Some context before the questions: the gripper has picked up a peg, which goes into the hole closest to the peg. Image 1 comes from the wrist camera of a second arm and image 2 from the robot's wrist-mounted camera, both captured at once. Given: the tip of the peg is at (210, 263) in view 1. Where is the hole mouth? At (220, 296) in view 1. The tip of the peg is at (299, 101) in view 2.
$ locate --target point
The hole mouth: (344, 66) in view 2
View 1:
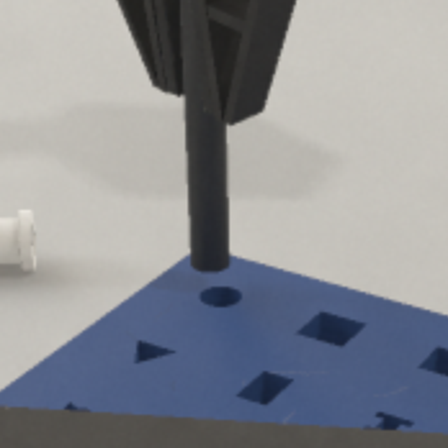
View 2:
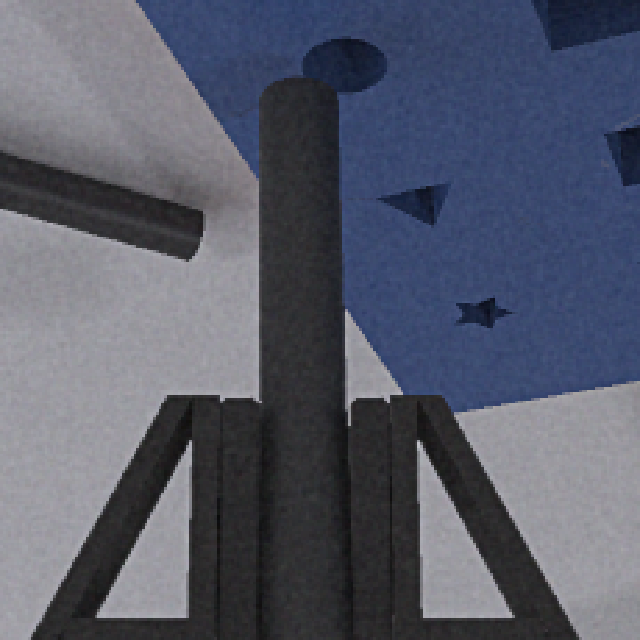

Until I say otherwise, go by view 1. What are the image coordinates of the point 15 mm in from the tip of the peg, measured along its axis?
(206, 160)
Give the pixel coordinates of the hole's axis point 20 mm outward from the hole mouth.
(217, 157)
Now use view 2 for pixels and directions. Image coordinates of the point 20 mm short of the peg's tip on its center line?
(302, 365)
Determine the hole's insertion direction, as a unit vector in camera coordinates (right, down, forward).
[0.00, -0.88, 0.47]
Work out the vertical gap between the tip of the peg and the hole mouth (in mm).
4 mm
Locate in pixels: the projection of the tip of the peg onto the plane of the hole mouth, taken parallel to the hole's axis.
(299, 60)
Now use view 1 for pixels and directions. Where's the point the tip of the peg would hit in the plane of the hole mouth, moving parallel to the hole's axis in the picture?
(210, 286)
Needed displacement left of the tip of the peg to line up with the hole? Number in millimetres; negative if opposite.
-1
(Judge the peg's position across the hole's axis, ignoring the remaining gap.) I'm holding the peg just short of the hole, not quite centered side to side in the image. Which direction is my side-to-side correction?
Rightward.
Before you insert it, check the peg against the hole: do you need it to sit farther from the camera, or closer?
Closer
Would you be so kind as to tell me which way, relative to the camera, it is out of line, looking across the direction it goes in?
Away from the camera
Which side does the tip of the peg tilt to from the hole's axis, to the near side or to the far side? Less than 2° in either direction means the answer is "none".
none
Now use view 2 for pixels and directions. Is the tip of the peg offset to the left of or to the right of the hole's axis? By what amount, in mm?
Left, 3 mm
